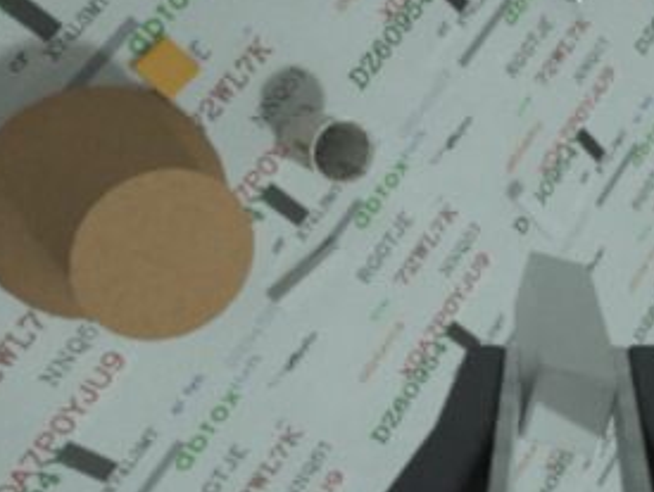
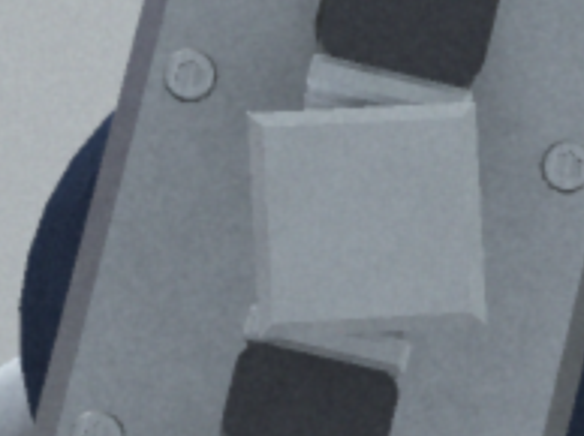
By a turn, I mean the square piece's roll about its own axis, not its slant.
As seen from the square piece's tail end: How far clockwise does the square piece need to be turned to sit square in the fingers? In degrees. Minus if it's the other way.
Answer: -17
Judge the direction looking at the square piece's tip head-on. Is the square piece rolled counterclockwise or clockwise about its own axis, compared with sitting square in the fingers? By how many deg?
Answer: 17 degrees counterclockwise
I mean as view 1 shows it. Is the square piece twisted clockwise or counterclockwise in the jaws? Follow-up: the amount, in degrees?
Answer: 17 degrees clockwise
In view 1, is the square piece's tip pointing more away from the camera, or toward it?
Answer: away
